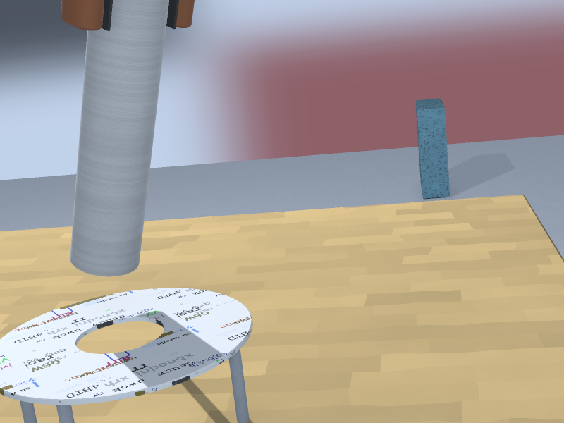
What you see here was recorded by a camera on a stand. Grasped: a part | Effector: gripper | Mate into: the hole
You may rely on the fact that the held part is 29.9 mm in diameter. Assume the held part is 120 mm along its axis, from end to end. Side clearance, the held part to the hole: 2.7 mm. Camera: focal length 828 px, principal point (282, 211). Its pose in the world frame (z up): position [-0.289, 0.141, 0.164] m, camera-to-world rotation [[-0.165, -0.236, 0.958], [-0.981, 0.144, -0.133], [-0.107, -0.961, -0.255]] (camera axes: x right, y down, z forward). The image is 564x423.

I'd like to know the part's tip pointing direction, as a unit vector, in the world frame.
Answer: [0.19, 0.24, -0.95]

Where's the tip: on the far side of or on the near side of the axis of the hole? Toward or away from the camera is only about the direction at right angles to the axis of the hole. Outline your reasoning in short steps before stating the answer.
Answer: Tip at (104, 259), hole at (120, 334)
Gap along the axis ≈ 19.6 mm
Pushed straight in, it lands at (112, 301)
Its miss has a component of 34.1 px to the far side
Scale that way ≈ 0.82 px/mm
Offset = 34.1 / 0.82 = 41.6 mm
So: Far side

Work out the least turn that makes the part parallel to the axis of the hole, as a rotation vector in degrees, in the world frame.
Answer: [-14, 11, 0]

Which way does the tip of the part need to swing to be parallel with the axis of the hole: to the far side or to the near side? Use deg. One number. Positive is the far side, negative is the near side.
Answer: -13

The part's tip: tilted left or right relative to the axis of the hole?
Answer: Left

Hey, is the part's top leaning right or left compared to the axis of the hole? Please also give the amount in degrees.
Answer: 13° right

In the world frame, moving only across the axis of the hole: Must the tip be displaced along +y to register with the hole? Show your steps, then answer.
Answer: Move right ≈ 1.1 mm, along [0.09, -1.00, 0.00]
Move to the far side ≈ -41.3 mm, along [1.00, 0.09, 0.00]
y: 1.1 × -1.0 + -41.3 × 0.09 = -4.8 mm
So: No

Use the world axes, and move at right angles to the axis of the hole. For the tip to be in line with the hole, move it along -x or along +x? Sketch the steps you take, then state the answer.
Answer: Move right ≈ 1.1 mm, along [0.09, -1.00, 0.00]
Move to the far side ≈ -41.3 mm, along [1.00, 0.09, 0.00]
x: 1.1 × 0.09 + -41.3 × 1.0 = -41.2 mm
So: -x

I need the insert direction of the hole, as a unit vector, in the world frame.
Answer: [0.00, 0.00, -1.00]

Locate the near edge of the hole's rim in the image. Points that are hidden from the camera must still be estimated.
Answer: (123, 351)

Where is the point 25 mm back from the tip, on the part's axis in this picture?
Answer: (109, 208)

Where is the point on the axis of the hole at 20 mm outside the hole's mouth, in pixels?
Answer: (112, 287)

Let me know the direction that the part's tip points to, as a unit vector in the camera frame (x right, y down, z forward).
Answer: [-0.17, 0.90, 0.39]

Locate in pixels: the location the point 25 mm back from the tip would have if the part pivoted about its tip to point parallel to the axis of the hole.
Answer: (95, 205)
